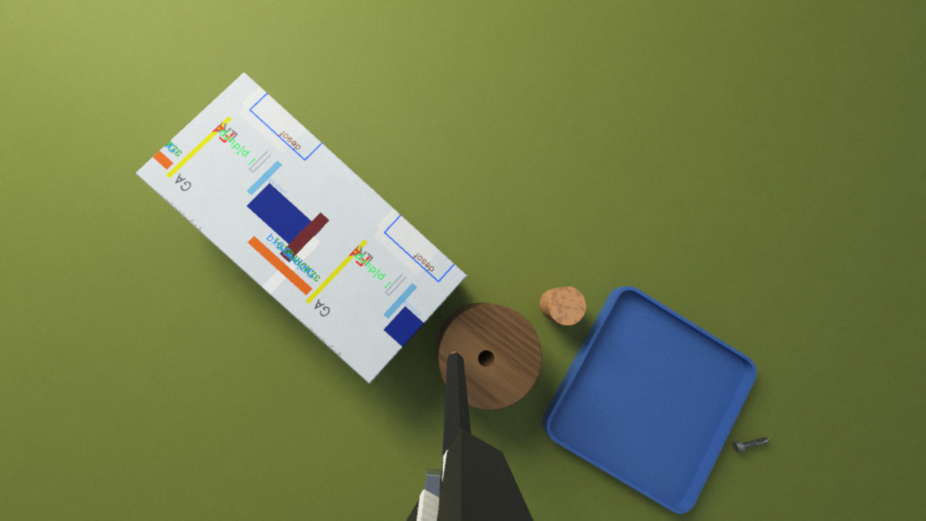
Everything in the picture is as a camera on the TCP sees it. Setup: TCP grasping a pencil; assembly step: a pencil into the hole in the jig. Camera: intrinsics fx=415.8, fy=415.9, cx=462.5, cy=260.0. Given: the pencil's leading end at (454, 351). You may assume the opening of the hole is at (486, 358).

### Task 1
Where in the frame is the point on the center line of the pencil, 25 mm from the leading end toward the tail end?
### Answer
(455, 363)

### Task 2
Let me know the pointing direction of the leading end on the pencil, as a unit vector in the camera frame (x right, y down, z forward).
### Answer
[-0.03, -0.03, 1.00]

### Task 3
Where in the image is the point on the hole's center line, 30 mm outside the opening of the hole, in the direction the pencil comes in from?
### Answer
(494, 367)

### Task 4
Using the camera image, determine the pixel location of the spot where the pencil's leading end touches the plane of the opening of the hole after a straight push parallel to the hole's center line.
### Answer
(454, 349)

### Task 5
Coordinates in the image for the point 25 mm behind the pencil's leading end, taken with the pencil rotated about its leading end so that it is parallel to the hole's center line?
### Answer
(458, 357)

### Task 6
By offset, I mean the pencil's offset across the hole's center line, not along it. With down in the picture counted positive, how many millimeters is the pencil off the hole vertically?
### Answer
-5 mm

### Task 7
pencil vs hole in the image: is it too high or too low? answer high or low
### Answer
high

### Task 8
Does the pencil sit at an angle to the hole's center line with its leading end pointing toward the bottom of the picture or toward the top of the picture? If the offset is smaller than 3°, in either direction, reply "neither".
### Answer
Up

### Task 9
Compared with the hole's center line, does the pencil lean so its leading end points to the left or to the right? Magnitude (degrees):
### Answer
4° right
